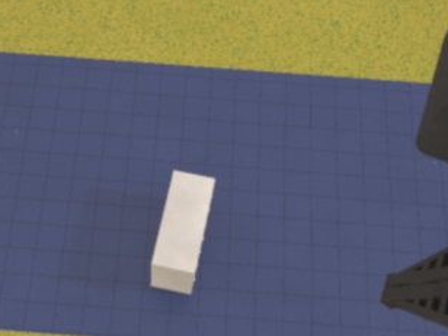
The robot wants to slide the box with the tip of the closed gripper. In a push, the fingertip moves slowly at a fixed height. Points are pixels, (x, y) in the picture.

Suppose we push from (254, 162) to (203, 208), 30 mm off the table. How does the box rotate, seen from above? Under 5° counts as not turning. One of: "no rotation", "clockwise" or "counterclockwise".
counterclockwise
